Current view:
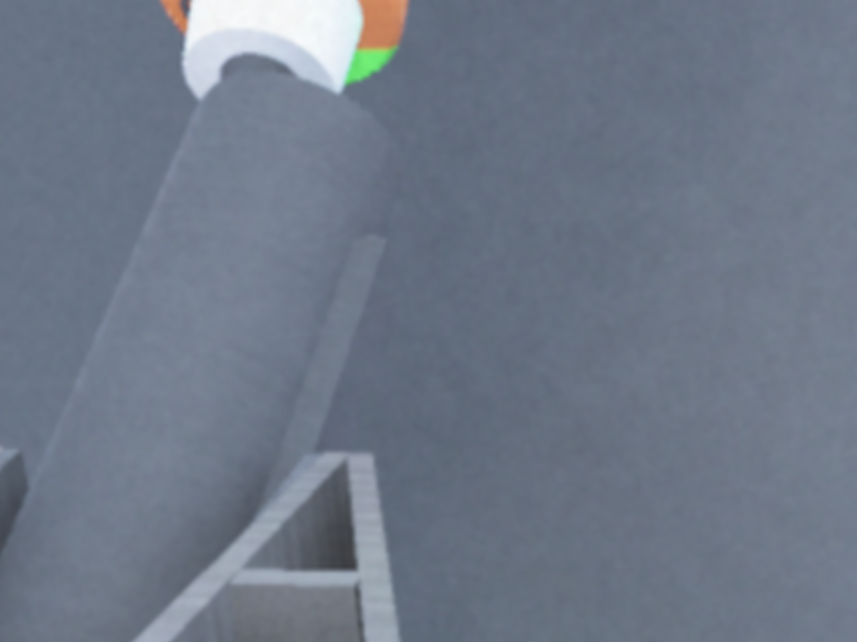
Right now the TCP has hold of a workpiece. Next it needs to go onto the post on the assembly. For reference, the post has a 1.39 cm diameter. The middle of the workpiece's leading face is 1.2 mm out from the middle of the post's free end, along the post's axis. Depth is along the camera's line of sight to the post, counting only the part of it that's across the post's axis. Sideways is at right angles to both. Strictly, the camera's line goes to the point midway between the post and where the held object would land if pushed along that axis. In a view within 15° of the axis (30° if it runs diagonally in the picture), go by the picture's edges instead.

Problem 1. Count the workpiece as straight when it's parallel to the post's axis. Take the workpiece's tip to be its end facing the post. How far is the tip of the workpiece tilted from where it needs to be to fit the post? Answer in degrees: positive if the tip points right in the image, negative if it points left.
+7°
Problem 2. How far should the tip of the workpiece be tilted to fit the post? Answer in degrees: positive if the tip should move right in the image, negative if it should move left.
-7°
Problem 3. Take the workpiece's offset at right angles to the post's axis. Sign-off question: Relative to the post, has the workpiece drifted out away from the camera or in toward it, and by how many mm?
In toward the camera, 2.0 mm
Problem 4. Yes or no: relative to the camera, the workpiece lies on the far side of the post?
No
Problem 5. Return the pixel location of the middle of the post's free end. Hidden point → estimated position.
[248, 135]
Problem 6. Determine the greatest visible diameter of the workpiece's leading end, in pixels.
220
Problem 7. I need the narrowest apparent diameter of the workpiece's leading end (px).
126
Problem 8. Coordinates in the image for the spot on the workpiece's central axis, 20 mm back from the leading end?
[226, 342]
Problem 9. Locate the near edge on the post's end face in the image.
[251, 119]
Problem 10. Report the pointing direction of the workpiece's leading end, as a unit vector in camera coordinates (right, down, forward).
[0.16, -0.86, 0.48]
